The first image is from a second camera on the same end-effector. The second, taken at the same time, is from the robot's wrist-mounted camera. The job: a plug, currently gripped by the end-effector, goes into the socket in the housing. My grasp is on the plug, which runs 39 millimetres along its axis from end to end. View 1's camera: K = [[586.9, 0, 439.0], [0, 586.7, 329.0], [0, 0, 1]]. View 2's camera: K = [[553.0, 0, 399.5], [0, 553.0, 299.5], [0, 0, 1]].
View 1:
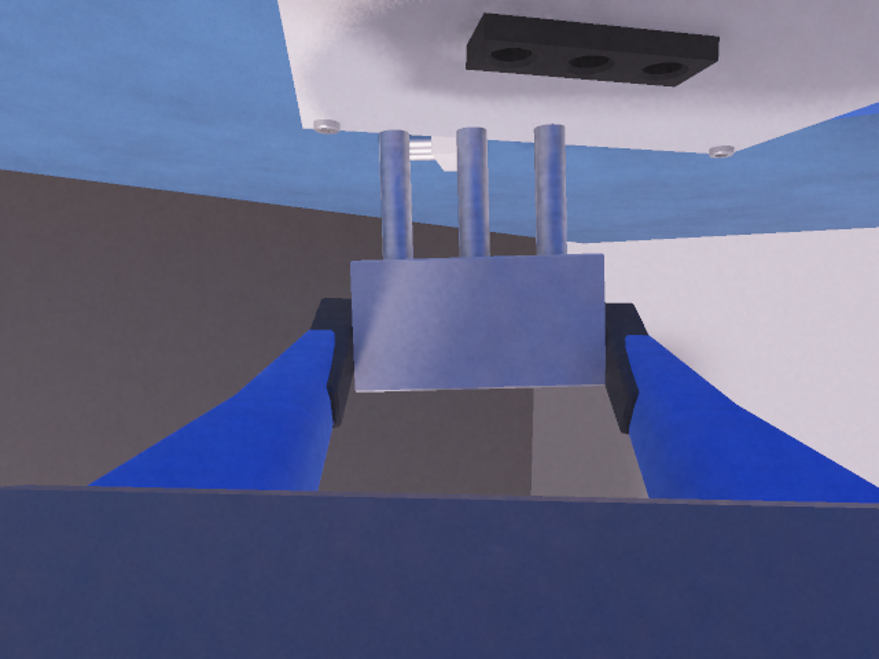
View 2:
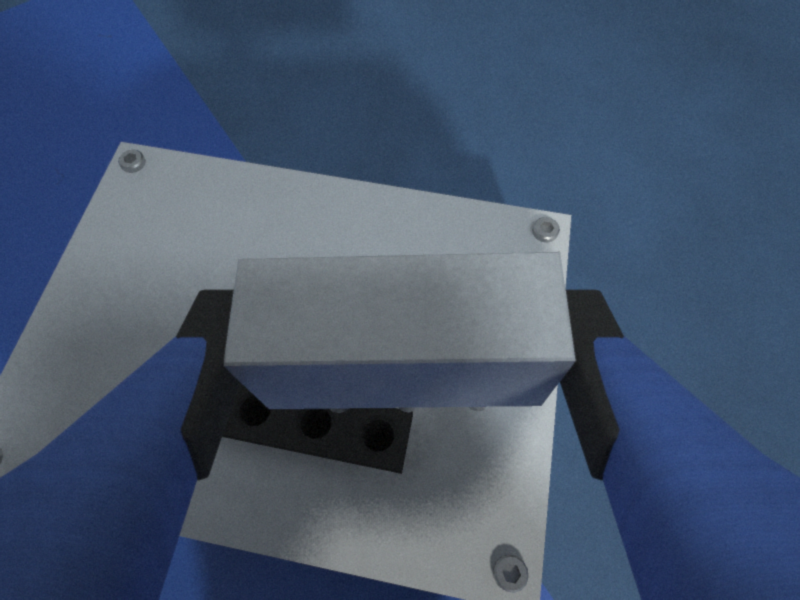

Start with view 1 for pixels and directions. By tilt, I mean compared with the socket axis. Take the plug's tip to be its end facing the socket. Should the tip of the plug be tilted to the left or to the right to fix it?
The tip should be tilted to the right.

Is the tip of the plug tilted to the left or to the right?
The tip is tilted to the left.

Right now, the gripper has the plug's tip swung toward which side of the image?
Left

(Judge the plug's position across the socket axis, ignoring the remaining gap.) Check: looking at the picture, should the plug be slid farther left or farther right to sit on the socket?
Farther right

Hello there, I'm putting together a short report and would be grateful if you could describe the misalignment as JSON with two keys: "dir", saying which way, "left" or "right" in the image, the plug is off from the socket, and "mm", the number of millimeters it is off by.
{"dir": "left", "mm": 17.4}

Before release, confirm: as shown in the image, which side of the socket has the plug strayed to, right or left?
Left
